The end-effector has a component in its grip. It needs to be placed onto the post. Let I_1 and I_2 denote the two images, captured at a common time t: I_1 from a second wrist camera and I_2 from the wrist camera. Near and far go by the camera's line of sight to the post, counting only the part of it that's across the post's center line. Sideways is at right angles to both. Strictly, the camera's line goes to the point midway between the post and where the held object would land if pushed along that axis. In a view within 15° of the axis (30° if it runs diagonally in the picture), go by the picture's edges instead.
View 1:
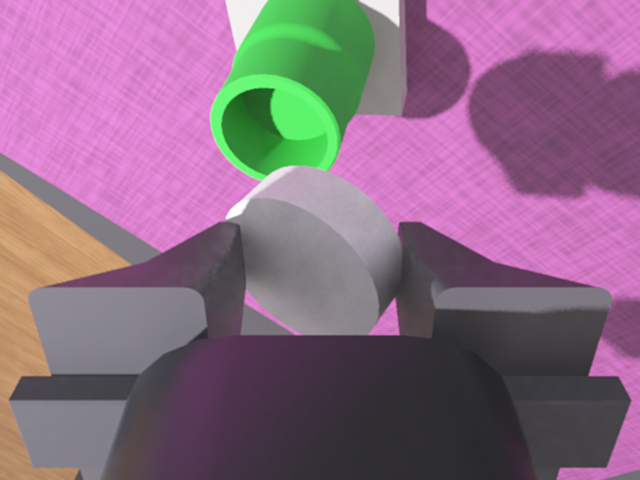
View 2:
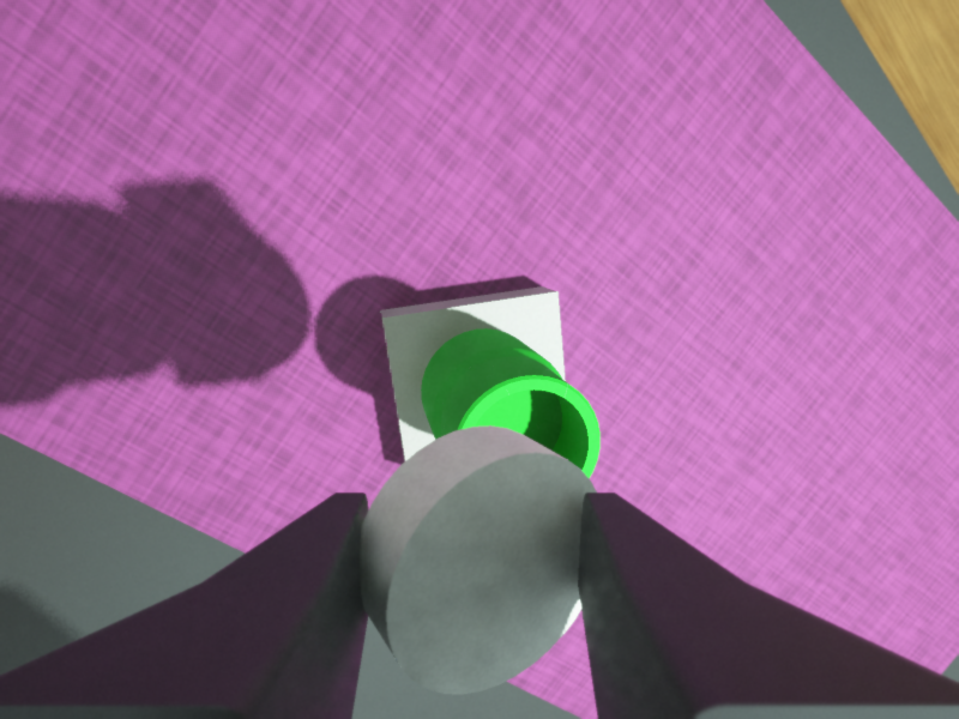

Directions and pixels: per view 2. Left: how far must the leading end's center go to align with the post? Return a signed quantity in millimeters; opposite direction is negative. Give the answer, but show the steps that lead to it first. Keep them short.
Leading end at (465, 535), post at (529, 450)
Gap along the axis ≈ 34.0 mm
Pushed straight on, it lands at (436, 456)
Its miss has a component of 83.6 px left
Scale that way ≈ 4.51 px/mm
Offset = 83.6 / 4.51 = 18.5 mm
Answer: -18.5
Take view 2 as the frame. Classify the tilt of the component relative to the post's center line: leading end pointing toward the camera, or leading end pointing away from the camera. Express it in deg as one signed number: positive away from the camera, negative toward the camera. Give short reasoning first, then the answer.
If it were straight, the component would be seen about 32° from end-on
It's seen about 43° from end-on
Its back end leans 43 - 32 = 11° away from the camera, so its leading end points toward the camera
Answer: -11
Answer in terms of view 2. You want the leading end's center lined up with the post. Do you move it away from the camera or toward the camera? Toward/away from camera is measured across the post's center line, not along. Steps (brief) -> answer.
View 2: leading end at (465, 535), post at (529, 450)
View 1: leading end at (327, 240), post at (274, 135)
Let g be the gap along the axis, d the offset away from view 2's camera, and s the offset to the right in view 2
s ≈ -18.5 mm
In view 2 it looks 4.6 mm out along the axis: 0.47 g + 0.88 d + 0.13 s = 4.6
In view 1 it looks 15.9 mm out along the axis: 0.64 g - 0.51 d + 0.58 s = 15.9
Solving: g = 33.6 mm, d = -10.0 mm
Answer: away
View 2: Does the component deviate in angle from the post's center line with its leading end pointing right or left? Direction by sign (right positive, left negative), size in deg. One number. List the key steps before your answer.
Leading end at (465, 535)
10 mm back along its center line: (498, 567)
If it were straight, that would be at (477, 570)
The difference has a component of 19.3 px right
At about 6.77 px/mm, that's 19.3 / 6.77 = 2.9 mm
Its back end leans asin(2.9 / 10) = 17° that way, so its leading end points left
Answer: -17
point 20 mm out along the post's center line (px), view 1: (252, 184)
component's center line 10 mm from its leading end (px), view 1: (303, 268)
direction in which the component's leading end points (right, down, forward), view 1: [0.52, -0.59, 0.62]
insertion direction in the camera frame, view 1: [0.21, -0.70, 0.69]
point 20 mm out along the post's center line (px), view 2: (559, 489)
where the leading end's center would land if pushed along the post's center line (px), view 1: (354, 147)
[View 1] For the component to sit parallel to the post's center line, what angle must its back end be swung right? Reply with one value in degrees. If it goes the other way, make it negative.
19
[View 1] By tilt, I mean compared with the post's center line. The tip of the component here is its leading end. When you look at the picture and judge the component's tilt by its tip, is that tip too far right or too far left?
The tip is too far right.
